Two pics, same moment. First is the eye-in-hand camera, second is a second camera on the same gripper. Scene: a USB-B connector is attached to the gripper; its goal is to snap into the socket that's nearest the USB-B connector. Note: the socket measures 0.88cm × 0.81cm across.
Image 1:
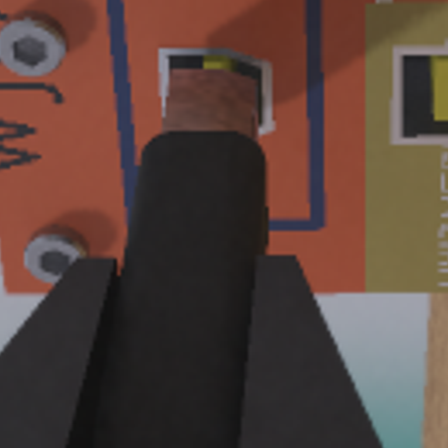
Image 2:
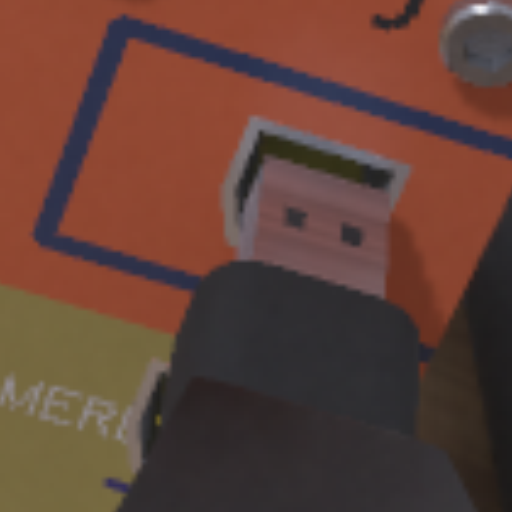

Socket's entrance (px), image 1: (216, 97)
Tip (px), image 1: (215, 105)
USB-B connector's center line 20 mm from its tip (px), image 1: (198, 258)
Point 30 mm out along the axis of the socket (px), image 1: (189, 340)
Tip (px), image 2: (308, 217)
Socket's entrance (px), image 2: (306, 201)
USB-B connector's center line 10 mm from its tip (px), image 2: (298, 318)
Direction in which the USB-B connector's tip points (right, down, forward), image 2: [0.00, -0.49, 0.87]
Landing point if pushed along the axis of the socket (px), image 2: (310, 202)
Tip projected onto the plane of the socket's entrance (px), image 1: (216, 94)
